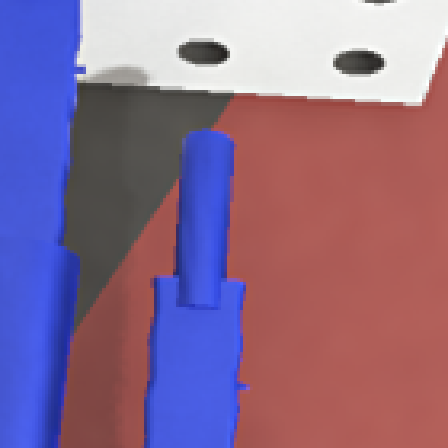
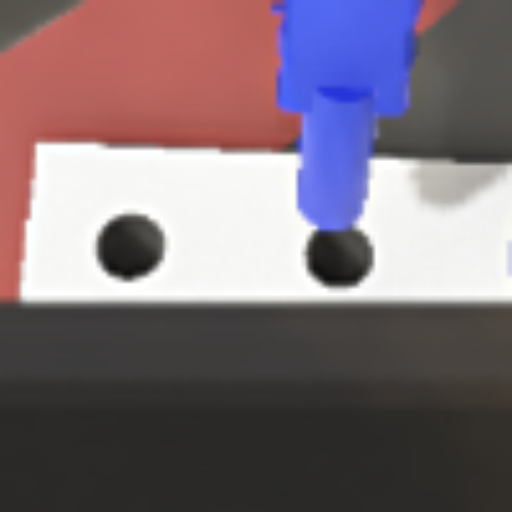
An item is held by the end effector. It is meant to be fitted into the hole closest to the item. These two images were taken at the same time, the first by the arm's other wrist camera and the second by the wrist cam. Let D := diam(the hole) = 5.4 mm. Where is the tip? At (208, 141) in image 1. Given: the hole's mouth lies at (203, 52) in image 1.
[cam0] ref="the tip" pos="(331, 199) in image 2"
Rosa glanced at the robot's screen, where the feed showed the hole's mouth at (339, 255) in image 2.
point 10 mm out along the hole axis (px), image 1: (197, 144)
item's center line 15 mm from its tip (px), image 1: (199, 285)
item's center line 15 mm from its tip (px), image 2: (342, 90)
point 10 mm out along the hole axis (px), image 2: (346, 189)
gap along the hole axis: 10 mm
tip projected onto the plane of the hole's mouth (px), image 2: (324, 264)
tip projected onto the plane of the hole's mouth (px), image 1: (214, 49)

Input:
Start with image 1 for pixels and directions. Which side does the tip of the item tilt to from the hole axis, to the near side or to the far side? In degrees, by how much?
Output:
0 degrees

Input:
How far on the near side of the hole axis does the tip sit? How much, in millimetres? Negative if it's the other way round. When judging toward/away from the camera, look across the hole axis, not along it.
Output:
1

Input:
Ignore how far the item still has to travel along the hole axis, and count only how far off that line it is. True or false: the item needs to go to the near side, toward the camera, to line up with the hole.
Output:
False

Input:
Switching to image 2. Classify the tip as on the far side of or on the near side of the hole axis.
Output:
near side

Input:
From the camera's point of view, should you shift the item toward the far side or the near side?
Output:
The far side
